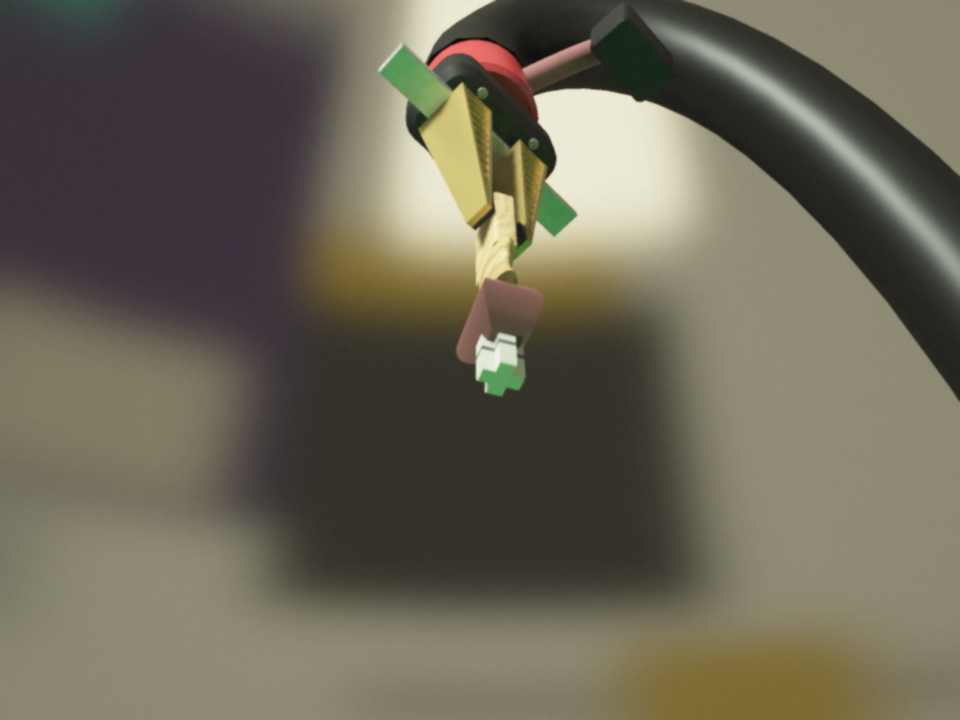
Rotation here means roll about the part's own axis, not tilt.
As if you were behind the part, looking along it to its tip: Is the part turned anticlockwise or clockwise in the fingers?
clockwise
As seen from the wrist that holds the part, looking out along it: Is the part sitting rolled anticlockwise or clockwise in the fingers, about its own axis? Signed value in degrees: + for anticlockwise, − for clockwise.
-27
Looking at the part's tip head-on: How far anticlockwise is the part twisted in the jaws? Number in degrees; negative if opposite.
27
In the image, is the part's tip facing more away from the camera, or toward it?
toward
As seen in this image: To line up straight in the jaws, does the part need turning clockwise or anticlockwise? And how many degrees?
clockwise, 27°
